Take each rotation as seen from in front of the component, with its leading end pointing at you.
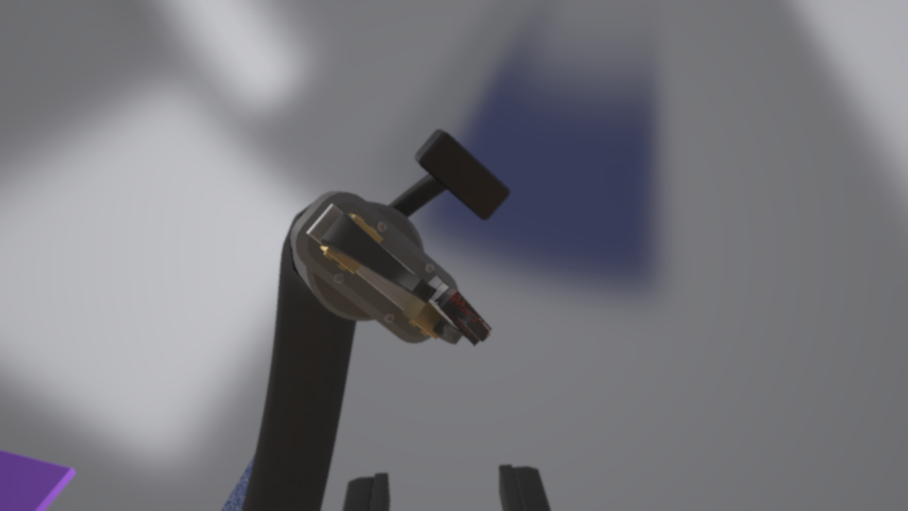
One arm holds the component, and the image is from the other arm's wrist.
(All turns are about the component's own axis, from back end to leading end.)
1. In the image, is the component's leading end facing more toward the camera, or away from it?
Toward
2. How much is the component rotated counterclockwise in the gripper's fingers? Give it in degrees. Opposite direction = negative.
-7
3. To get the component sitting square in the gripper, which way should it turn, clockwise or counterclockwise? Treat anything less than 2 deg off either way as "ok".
Counterclockwise
